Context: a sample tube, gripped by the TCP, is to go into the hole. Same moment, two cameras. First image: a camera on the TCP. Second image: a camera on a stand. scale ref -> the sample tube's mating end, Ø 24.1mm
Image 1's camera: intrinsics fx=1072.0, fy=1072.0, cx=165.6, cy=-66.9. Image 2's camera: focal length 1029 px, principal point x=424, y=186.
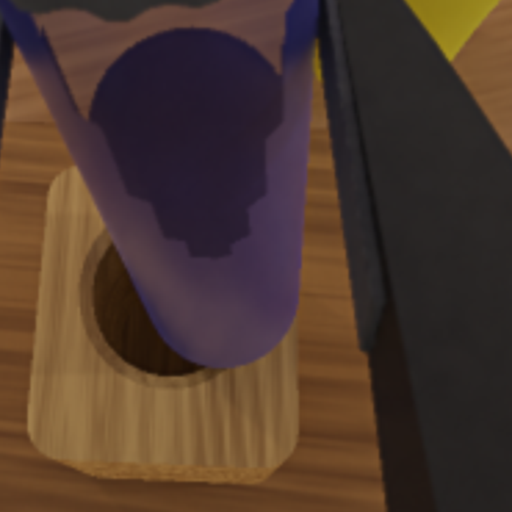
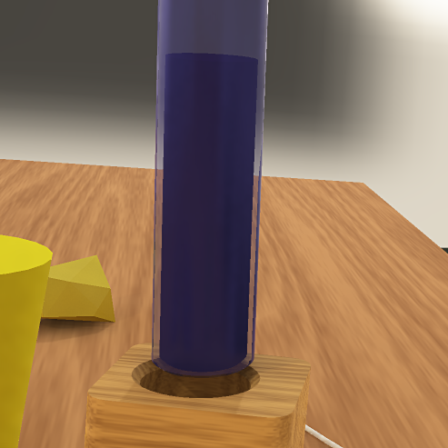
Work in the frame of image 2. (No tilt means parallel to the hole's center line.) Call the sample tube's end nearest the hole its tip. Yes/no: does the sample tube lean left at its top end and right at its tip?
yes
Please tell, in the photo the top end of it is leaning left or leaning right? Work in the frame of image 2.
left
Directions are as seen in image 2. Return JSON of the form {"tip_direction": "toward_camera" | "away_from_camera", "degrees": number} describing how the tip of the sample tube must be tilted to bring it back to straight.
{"tip_direction": "toward_camera", "degrees": 2}
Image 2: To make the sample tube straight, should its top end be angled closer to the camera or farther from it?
It should be angled farther from the camera.
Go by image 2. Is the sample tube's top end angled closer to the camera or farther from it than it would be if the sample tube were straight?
It's angled closer to the camera.
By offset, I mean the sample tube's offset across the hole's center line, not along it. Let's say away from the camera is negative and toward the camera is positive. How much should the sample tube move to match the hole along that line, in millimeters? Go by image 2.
+8 mm
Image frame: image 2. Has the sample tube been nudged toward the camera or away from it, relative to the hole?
Away from it
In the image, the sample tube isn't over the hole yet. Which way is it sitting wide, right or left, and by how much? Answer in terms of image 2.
Right, 1 mm
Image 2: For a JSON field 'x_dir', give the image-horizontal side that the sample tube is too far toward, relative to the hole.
right
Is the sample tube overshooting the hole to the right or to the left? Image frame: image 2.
right
